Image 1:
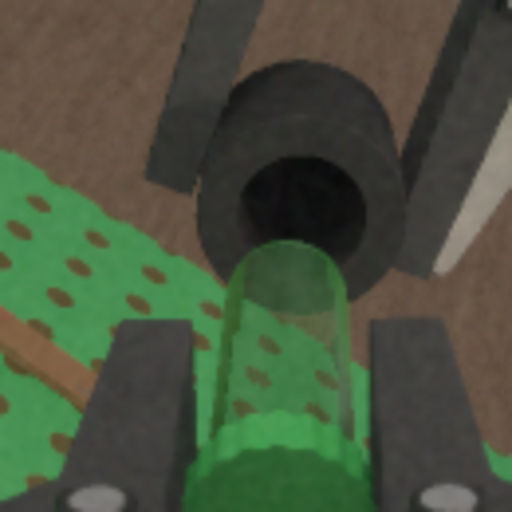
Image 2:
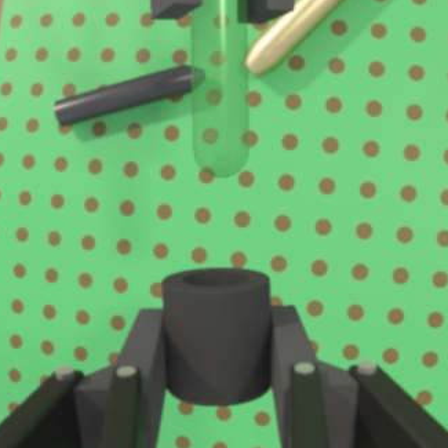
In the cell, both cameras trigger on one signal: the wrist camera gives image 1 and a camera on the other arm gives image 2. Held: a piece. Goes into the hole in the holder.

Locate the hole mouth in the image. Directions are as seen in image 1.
(301, 217)

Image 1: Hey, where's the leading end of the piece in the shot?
(287, 279)

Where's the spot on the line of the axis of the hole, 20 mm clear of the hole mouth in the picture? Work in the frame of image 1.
(302, 265)

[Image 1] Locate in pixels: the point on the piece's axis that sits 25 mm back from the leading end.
(284, 355)

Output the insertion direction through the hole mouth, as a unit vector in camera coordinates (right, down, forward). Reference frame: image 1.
[0.01, -0.28, 0.96]

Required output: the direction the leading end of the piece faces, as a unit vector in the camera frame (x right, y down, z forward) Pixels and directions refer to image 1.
[0.02, -0.28, 0.96]

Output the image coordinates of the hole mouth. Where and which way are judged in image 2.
(215, 278)

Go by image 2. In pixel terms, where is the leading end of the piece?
(221, 177)

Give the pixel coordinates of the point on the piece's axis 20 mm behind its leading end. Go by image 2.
(220, 106)

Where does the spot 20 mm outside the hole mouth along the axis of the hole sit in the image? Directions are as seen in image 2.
(214, 210)

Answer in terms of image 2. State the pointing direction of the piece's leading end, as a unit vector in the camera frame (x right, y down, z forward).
[0.02, 0.99, 0.12]

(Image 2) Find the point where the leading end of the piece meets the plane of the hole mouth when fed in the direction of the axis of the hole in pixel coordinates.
(224, 279)

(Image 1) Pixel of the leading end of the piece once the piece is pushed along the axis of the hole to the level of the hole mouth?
(288, 207)

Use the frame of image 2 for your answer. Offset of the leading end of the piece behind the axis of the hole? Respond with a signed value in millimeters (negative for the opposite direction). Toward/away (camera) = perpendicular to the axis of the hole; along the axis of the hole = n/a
-0.8

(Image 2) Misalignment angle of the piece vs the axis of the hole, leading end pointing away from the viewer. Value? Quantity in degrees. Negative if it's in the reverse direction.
0

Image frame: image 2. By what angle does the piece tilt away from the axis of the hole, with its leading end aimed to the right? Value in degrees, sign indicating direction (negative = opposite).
0

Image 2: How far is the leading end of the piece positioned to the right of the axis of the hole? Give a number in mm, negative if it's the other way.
2.4

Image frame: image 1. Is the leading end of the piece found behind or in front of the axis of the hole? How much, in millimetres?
1.5 mm in front

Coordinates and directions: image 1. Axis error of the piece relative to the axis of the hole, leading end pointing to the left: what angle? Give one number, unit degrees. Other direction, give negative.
0
